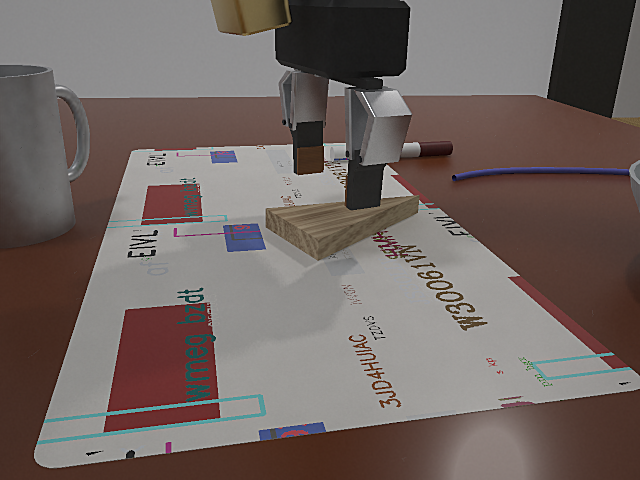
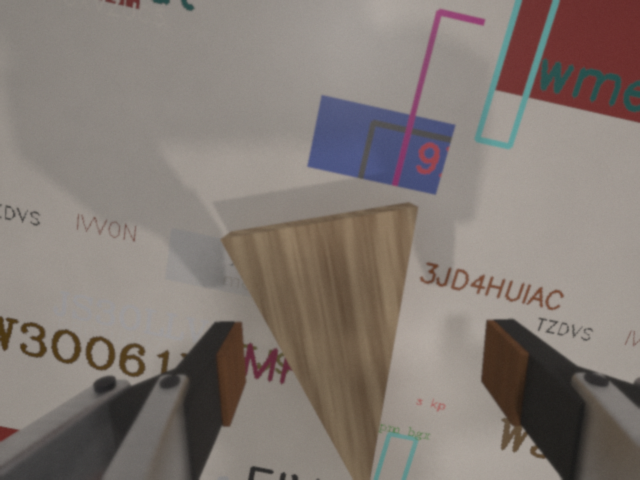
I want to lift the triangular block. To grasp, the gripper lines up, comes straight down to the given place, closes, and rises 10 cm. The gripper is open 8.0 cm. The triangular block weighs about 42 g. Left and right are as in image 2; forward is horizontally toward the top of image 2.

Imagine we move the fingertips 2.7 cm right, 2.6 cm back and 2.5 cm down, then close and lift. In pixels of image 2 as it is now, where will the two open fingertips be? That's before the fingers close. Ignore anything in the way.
[324, 377] and [515, 376]

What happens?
A finger hits the triangular block on the way in.

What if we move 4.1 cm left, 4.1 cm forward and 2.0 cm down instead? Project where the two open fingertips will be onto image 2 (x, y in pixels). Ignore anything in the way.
[143, 224] and [359, 221]

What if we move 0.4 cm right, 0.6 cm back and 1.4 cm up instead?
[247, 395] and [514, 394]

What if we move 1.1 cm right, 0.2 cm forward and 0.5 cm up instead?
[275, 356] and [525, 354]

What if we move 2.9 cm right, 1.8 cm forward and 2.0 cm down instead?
[329, 282] and [541, 279]
